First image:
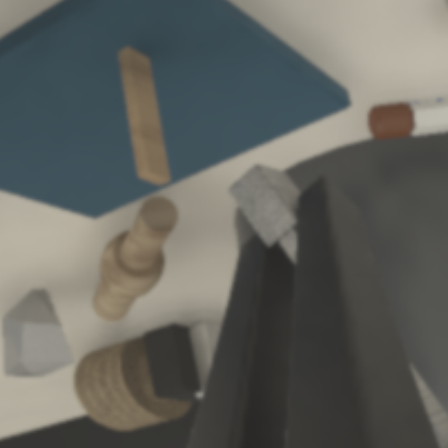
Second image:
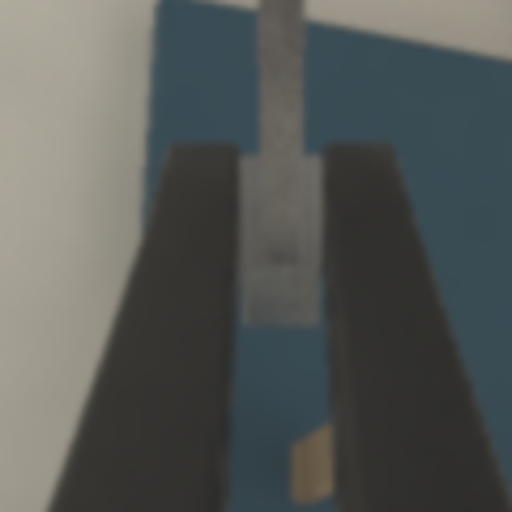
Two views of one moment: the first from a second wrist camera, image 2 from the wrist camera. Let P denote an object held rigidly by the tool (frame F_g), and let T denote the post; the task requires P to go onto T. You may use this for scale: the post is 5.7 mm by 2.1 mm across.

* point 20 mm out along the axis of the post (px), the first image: (176, 301)
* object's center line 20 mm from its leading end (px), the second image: (281, 156)
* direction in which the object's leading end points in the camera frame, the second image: [0.00, 0.50, 0.87]
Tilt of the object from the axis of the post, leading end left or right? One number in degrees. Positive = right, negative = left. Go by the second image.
20
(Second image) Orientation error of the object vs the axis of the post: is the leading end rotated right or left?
right
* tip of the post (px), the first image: (154, 178)
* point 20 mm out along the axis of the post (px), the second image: (497, 361)
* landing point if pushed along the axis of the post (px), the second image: (274, 281)
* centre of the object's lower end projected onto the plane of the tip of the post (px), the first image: (254, 170)
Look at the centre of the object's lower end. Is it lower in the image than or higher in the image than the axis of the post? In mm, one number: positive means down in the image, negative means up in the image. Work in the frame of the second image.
-12
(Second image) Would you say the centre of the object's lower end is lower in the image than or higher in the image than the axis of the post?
higher
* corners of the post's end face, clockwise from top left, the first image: (138, 177), (148, 172), (170, 180), (160, 185)
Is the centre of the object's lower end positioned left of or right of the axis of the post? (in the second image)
left
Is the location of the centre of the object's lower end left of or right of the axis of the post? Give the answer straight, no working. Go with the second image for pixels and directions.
left
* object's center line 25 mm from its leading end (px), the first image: (346, 304)
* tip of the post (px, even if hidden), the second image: (394, 421)
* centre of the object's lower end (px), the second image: (281, 275)
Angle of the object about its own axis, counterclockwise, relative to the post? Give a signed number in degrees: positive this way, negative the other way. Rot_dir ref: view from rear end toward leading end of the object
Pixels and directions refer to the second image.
0
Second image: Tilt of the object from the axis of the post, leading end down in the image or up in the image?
down
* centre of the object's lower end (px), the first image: (256, 179)
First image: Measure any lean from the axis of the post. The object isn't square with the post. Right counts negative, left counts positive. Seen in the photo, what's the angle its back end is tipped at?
-21°
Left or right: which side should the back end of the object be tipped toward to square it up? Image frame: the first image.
Left
